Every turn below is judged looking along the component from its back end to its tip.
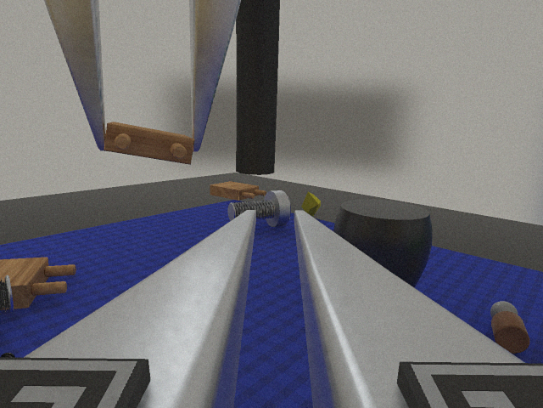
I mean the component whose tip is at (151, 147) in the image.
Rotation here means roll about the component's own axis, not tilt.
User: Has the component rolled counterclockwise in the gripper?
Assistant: Yes

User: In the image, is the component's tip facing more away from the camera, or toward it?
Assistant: Toward
